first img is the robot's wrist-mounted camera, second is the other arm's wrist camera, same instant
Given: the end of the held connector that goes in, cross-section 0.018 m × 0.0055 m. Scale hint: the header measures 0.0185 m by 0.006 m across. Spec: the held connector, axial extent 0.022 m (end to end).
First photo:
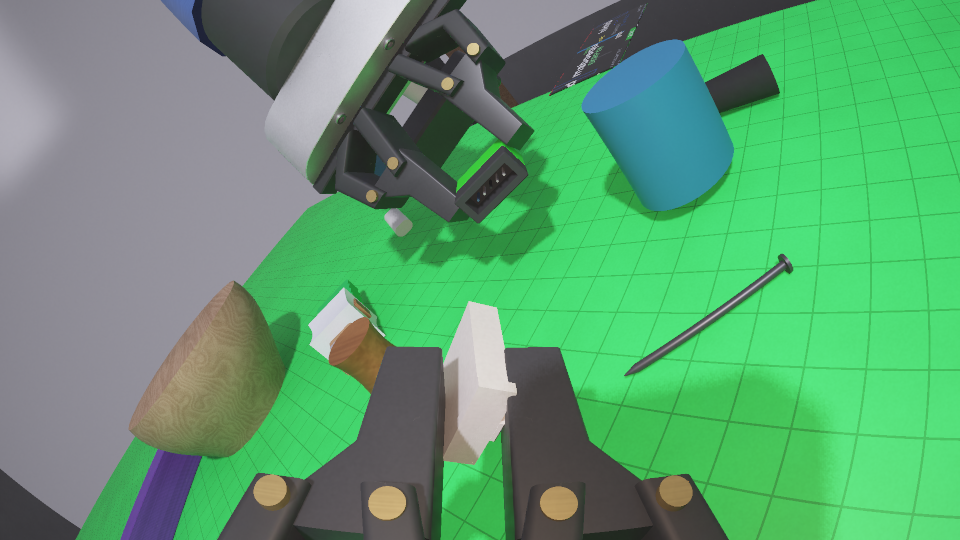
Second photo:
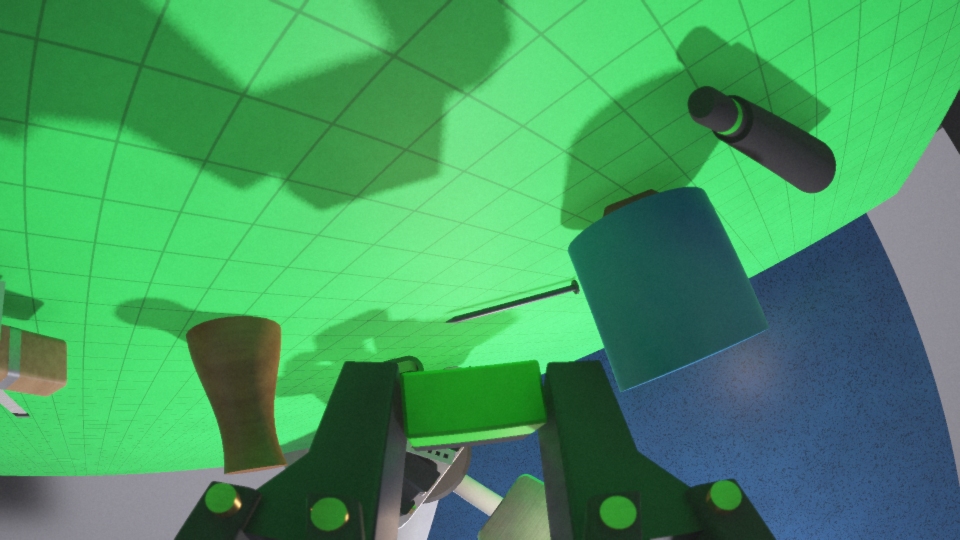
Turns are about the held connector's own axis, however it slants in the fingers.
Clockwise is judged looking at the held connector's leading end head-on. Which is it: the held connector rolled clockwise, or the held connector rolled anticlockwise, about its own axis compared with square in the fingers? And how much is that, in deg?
anticlockwise, 19°
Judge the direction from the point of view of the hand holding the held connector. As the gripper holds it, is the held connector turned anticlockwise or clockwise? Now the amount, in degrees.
clockwise, 19°
